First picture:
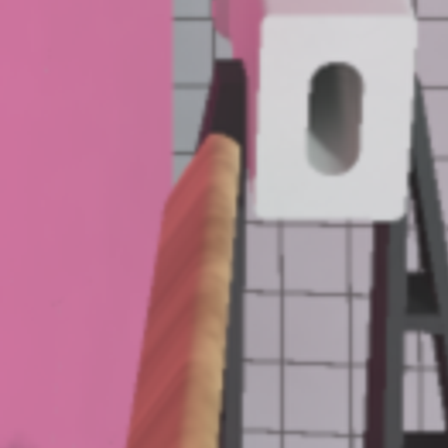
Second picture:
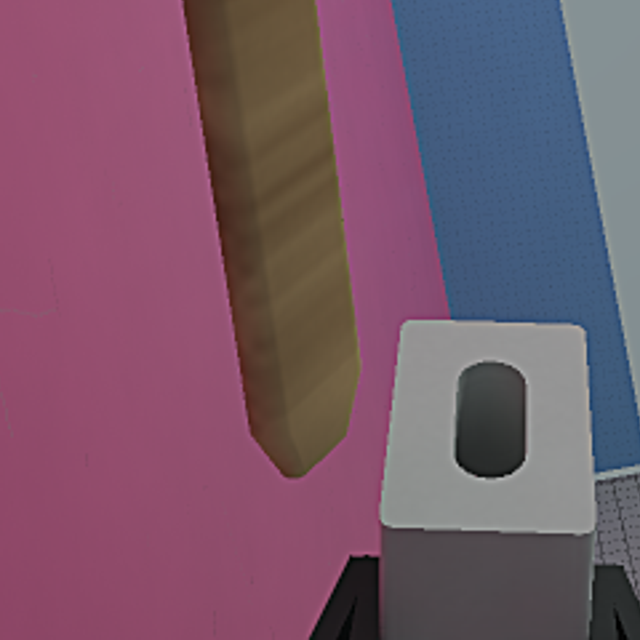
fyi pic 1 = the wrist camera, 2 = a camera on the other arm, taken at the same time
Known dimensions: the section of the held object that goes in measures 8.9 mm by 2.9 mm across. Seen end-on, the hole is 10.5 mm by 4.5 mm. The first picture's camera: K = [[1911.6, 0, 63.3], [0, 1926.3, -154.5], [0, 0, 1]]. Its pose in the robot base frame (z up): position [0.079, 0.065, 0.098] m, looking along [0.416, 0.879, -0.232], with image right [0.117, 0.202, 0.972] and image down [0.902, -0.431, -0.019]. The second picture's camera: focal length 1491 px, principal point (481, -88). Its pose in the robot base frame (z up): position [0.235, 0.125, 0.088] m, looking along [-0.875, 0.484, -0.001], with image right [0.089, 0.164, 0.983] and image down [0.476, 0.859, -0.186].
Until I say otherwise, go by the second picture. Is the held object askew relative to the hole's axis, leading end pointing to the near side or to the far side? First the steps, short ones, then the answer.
Leading end at (314, 451)
20 mm back along its center line: (274, 161)
If it were straight, that would be at (306, 173)
The difference has a component of 14.5 px to the far side
At about 9.84 px/mm, that's 14.5 / 9.84 = 1.5 mm
Its rear end leans asin(1.5 / 20) = 4° that way, so its leading end points to the near side
Answer: near side

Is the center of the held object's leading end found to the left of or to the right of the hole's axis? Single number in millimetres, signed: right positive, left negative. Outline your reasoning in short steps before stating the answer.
Leading end at (314, 451), hole at (490, 416)
Gap along the axis ≈ 0.3 mm
Pushed straight in, it lands at (314, 454)
Its miss has a component of 175.9 px left
Scale that way ≈ 16.06 px/mm
Offset = 175.9 / 16.06 = 11.0 mm
Answer: -11.0

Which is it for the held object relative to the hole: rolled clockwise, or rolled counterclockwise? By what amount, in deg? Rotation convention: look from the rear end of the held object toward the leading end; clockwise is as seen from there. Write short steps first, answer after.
Across its leading end, its midline runs from (303, 446) to (325, 455)
Matched to the hole, that would run from (300, 452) to (328, 450)
So it's rolled about 32° clockwise
Answer: clockwise, 32°

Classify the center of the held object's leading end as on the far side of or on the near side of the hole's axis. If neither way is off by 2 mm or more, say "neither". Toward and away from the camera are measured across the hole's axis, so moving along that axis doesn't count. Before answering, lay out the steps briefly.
The second picture: leading end at (314, 451), hole at (490, 416)
The first picture: leading end at (204, 160), hole at (334, 119)
Let g be the gap along the axis, d the offset away from the second picture's camera, and s the offset to the right in the second picture
s ≈ -11.0 mm
In the second picture it looks -2.3 mm out along the axis: 0.75 g + 0.66 d + 0.05 s = -2.3
In the first picture it looks 1.0 mm out along the axis: 0.47 g - 0.87 d + 0.16 s = 1.0
Solving: g = 0.3 mm, d = -3.0 mm
Answer: near side

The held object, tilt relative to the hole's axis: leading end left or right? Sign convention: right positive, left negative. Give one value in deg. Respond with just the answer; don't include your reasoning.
+5

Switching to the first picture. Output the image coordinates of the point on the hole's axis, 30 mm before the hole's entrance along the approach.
(384, 327)

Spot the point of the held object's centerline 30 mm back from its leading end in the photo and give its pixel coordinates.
(181, 348)

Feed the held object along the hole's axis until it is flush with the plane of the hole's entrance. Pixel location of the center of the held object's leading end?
(204, 158)
